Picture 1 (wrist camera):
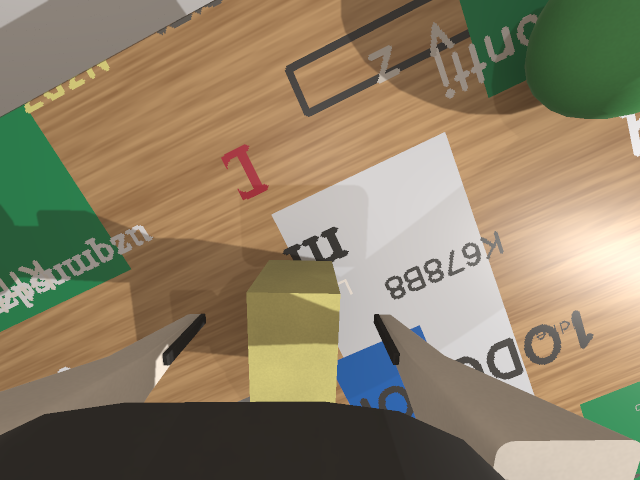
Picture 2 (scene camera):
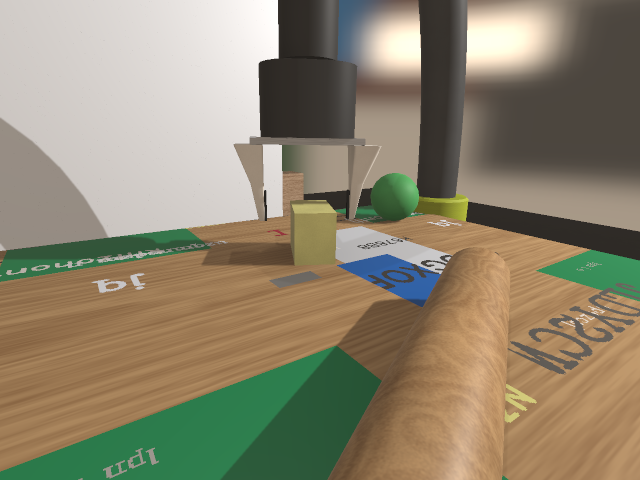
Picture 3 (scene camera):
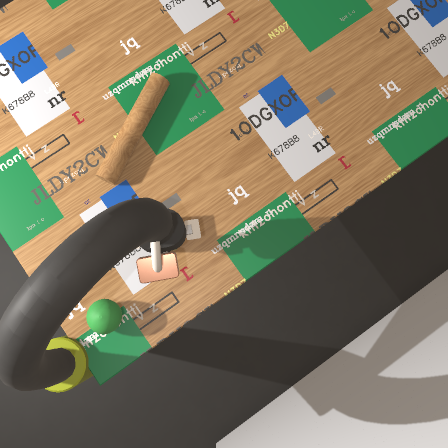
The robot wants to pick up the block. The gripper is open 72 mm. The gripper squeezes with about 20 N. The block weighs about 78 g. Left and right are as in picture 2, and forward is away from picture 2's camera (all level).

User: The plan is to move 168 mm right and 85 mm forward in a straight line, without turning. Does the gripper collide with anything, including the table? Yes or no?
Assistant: Yes
